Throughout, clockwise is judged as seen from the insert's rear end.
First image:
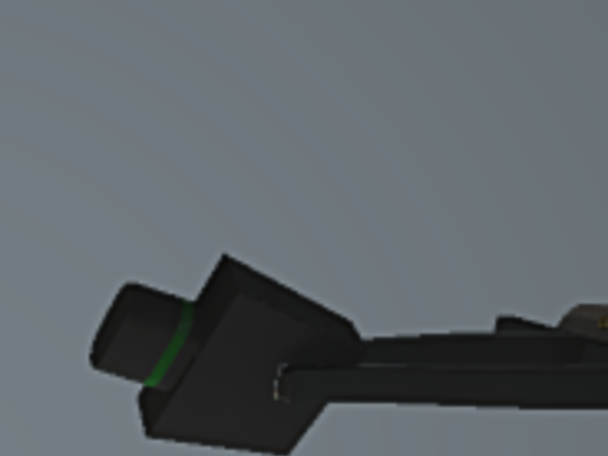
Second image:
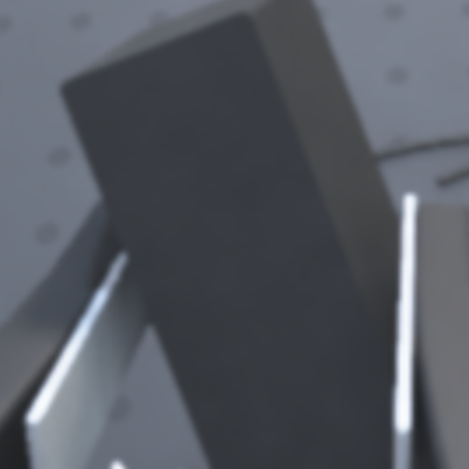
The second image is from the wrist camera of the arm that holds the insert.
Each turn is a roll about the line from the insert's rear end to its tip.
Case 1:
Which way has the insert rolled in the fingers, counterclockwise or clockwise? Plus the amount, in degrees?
counterclockwise, 22°
